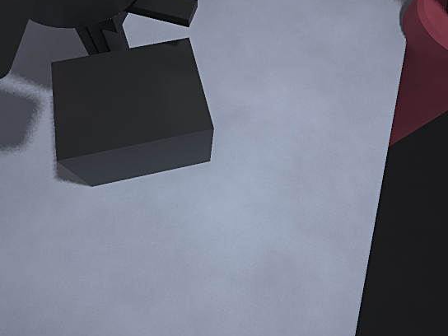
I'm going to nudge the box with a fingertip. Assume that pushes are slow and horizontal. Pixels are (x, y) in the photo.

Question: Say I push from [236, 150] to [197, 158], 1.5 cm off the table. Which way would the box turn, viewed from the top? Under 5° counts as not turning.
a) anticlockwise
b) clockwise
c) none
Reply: b
